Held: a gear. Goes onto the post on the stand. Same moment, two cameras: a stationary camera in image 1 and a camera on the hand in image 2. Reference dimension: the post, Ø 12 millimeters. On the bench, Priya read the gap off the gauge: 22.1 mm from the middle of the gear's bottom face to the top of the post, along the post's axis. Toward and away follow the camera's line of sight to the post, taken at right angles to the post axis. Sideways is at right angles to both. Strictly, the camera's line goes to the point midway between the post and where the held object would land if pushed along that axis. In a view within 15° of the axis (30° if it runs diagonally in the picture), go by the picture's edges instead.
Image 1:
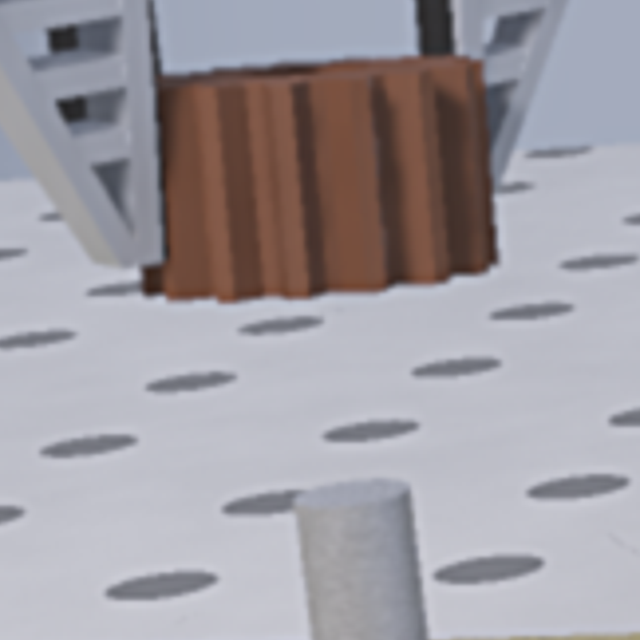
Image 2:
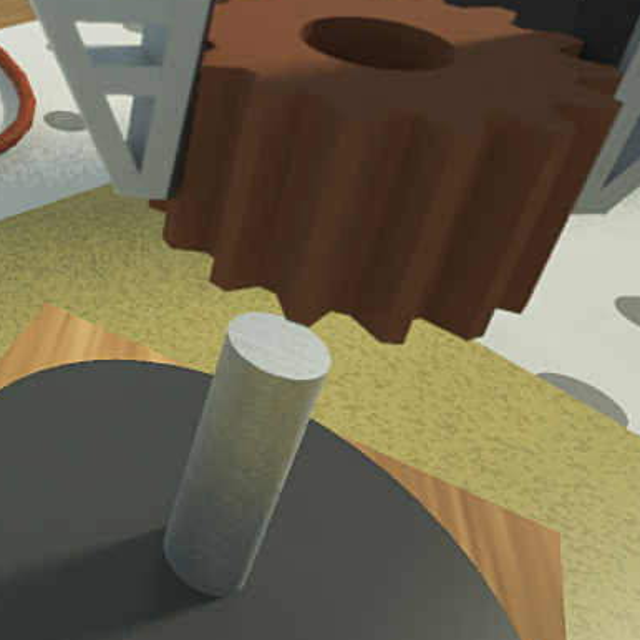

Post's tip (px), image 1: (352, 492)
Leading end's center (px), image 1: (322, 279)
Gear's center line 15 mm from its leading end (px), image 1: (309, 137)
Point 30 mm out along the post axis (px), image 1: (317, 212)
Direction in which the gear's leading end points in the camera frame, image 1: [0.05, 0.99, 0.13]
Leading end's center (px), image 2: (322, 222)
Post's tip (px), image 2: (278, 344)
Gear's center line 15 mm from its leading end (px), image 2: (356, 103)
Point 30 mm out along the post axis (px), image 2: (348, 142)
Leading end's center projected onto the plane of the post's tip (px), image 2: (271, 368)
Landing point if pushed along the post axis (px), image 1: (347, 482)

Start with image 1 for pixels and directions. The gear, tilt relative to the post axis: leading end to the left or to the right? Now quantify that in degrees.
Left, 2.0°

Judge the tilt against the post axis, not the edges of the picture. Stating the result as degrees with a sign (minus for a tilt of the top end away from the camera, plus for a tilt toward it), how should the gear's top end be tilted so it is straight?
+3.4°

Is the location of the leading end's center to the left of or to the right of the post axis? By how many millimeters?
0 mm

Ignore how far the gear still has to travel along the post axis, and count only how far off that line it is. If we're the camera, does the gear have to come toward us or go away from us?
toward us

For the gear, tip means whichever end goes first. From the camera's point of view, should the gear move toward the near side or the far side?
Toward the near side.

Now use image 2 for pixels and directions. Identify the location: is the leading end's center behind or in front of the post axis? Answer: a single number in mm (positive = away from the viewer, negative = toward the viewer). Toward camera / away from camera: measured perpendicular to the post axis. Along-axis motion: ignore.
-5

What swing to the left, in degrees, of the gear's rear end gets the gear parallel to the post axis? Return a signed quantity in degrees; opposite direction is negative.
-2.1

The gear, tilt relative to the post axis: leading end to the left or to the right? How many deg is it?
Right, 2.1°

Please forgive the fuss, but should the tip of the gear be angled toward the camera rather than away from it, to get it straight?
Yes

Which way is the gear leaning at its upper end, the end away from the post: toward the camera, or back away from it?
Toward the camera
